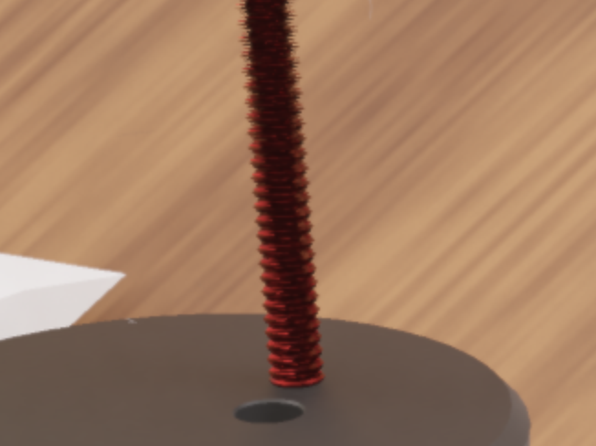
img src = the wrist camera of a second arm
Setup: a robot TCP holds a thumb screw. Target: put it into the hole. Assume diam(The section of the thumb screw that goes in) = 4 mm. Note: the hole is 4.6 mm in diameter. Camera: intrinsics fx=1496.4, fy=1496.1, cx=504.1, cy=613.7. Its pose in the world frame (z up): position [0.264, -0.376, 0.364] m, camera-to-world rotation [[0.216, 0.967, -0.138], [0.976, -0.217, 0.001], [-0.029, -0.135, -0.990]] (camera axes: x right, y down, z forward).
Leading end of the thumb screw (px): (297, 381)
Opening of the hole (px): (269, 411)
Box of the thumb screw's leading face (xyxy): [269, 373, 324, 389]
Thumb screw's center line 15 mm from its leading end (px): (278, 162)
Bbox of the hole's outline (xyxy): [234, 400, 303, 422]
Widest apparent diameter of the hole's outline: 69 px
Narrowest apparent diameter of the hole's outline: 22 px
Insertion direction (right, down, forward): [0.00, 0.89, 0.45]
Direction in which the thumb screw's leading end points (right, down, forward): [0.02, 0.90, 0.43]
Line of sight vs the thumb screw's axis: 74 degrees
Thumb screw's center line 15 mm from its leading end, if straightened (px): (282, 163)
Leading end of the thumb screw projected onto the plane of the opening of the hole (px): (297, 384)

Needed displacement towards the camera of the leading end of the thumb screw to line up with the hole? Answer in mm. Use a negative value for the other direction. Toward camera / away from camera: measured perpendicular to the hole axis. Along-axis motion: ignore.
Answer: 5.4

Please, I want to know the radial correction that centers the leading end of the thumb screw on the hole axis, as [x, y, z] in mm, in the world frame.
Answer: [2.9, -1.8, 4.7]

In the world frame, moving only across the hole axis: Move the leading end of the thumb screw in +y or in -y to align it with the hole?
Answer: -y

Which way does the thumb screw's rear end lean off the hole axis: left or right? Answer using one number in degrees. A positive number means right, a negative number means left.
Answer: -1

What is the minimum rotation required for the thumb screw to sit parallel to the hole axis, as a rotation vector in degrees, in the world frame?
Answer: [0, 2, -1]

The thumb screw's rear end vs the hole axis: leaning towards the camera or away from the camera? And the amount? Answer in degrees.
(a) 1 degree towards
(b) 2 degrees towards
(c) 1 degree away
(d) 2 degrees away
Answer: d
